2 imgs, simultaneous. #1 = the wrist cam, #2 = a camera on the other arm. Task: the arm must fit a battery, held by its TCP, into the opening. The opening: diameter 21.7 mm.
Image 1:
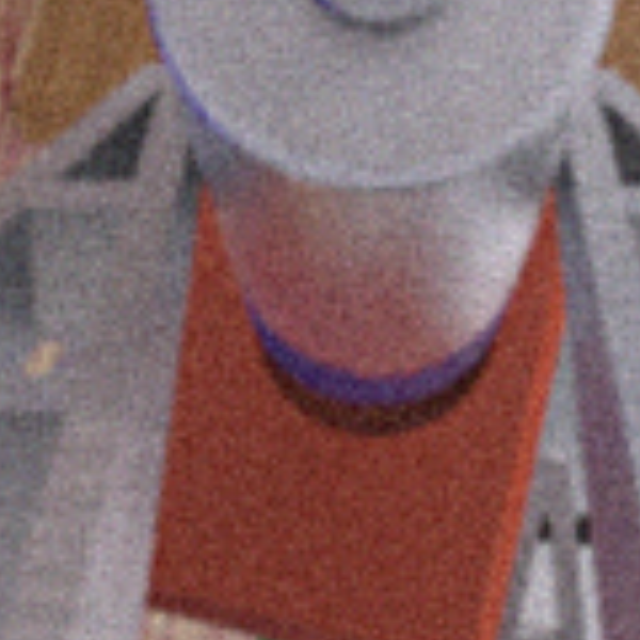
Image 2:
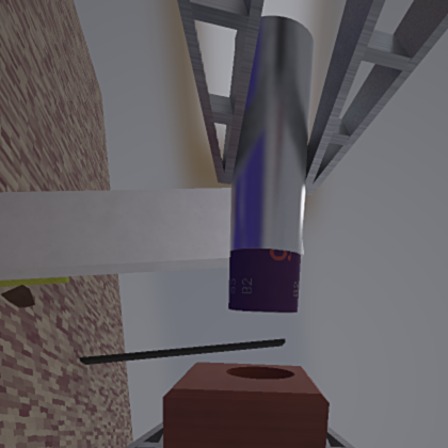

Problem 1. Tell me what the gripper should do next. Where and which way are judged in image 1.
It's lined up and straight, so guide it straight in.

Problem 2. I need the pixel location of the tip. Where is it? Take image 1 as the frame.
(377, 267)

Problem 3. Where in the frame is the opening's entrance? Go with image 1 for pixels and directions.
(376, 309)

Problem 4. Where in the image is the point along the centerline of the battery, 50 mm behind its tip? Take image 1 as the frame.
(380, 86)

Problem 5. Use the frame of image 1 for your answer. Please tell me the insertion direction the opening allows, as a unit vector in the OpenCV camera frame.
[-0.05, 0.38, 0.92]

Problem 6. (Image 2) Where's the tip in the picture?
(262, 311)

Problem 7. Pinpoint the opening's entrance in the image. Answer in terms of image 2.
(260, 372)

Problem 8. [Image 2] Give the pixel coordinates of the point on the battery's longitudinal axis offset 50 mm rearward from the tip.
(270, 127)

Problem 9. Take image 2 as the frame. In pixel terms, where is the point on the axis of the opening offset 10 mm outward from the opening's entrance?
(261, 340)

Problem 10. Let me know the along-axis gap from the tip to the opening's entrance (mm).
18.8 mm

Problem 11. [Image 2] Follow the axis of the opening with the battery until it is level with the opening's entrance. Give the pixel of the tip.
(260, 372)

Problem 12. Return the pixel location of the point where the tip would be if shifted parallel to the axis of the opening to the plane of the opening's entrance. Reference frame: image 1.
(376, 309)

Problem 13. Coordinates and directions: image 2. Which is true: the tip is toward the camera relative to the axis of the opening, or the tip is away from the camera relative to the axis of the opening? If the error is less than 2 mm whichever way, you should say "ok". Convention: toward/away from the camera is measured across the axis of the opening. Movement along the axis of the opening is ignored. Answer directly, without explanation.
ok
